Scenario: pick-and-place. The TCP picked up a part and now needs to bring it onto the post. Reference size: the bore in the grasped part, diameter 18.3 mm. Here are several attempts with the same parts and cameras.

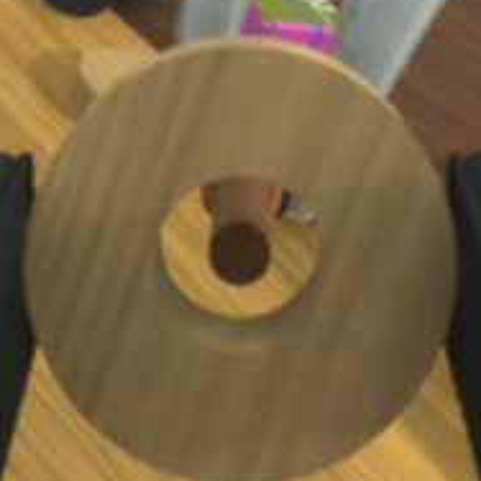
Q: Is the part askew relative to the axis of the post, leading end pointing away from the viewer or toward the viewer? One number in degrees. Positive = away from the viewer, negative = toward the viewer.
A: 0.0

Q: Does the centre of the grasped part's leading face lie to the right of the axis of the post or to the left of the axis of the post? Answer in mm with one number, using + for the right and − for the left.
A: 0.0
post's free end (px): [239, 253]
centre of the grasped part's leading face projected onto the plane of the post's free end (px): [240, 230]

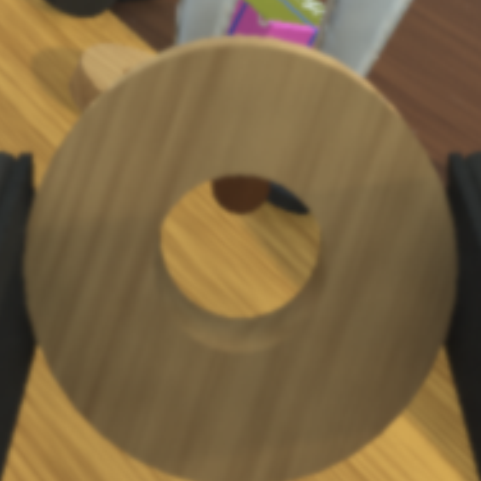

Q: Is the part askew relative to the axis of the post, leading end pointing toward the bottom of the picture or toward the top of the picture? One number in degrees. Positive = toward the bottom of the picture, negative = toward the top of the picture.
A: -0.4

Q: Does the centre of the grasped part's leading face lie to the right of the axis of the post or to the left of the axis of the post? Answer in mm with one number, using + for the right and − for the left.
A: 0.0
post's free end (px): [240, 184]
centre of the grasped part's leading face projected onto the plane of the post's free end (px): [240, 211]

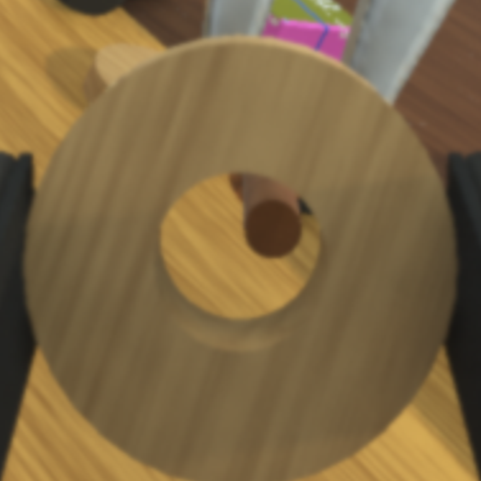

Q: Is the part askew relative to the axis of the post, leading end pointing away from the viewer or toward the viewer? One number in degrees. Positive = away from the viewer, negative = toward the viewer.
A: 2.4

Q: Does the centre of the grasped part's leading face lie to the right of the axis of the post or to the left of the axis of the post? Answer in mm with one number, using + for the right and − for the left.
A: -3.9
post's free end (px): [272, 229]
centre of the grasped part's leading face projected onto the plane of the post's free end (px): [240, 205]

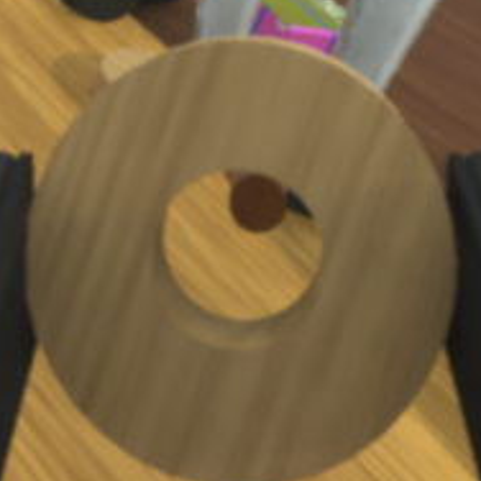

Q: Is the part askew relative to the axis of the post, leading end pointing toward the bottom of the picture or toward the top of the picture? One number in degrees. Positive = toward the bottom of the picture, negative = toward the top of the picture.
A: 2.6

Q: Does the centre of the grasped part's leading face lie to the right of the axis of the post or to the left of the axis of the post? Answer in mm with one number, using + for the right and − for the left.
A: -1.7
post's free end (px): [257, 203]
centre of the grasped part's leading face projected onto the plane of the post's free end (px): [244, 209]
